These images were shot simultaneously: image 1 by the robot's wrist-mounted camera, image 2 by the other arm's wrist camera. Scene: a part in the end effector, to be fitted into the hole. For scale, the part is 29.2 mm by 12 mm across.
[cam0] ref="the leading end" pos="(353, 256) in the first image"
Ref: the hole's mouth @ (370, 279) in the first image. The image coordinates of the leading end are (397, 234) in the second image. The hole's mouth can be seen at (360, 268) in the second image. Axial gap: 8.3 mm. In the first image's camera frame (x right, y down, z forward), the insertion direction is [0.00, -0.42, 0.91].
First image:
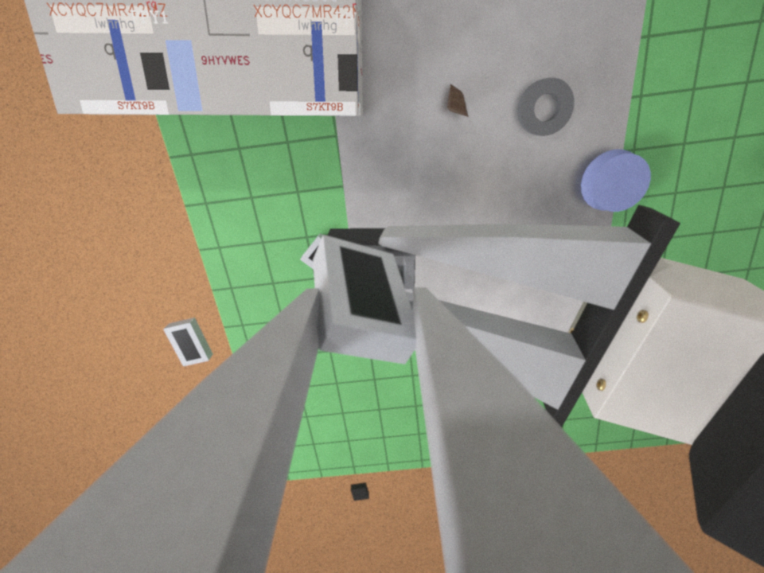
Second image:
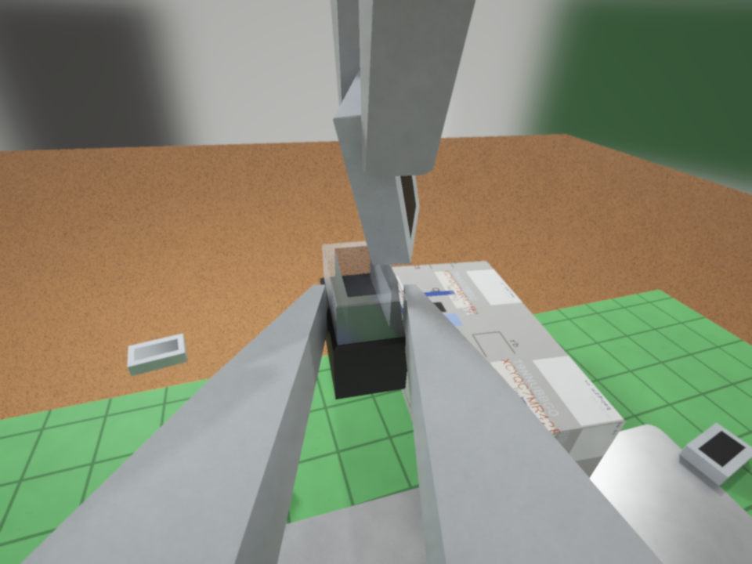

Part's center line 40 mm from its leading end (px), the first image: (368, 328)
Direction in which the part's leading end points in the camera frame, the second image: [0.19, 0.68, 0.71]
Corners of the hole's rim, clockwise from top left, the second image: (334, 248), (370, 245), (391, 292), (347, 297)
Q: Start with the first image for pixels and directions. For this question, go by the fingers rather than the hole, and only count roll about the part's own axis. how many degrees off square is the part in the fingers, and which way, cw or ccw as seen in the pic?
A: 25° cw
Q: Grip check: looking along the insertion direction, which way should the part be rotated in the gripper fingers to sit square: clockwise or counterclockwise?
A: Counterclockwise
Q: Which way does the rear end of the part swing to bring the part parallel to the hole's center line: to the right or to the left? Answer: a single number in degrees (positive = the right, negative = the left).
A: -11
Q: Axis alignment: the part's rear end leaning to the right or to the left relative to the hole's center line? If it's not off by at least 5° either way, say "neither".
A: Right
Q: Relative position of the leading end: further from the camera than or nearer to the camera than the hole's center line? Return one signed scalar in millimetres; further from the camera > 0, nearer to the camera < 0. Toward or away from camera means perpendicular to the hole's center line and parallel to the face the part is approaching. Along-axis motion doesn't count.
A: -12.8
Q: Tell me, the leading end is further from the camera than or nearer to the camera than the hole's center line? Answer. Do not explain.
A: Nearer
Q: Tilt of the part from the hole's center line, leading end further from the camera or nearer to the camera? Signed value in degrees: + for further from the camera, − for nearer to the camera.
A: -14
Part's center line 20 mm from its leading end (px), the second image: (387, 183)
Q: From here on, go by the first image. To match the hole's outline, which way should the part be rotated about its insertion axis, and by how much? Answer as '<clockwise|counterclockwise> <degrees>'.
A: counterclockwise 23
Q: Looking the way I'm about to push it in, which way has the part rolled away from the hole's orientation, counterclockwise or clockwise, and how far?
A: Clockwise, 23°.
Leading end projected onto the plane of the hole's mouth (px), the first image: (354, 249)
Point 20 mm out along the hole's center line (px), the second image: (360, 211)
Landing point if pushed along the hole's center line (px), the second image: (396, 256)
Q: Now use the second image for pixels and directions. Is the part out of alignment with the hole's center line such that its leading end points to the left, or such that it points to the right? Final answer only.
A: Right
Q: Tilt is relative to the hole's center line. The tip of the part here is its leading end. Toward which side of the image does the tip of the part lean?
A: Right
